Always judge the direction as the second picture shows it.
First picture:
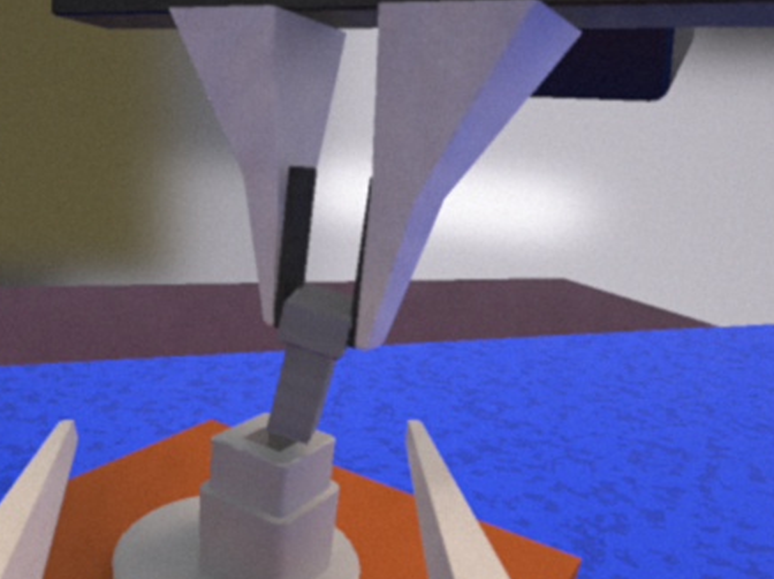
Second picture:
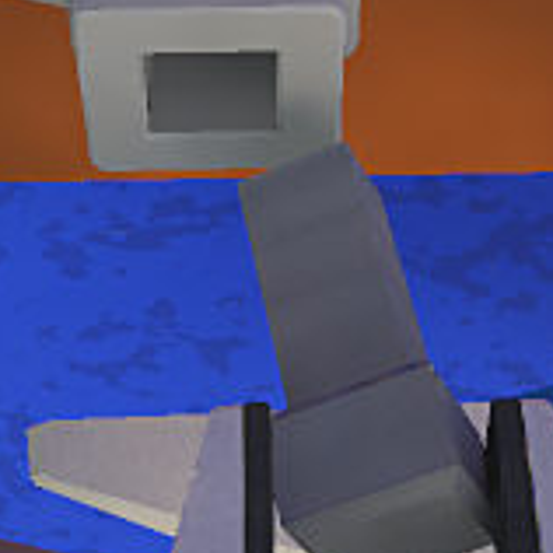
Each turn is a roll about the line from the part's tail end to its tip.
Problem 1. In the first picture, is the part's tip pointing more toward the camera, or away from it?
Away

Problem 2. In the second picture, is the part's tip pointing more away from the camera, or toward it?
Away

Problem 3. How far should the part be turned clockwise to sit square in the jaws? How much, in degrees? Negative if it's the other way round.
20

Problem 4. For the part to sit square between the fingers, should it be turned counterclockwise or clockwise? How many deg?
Clockwise, 20°
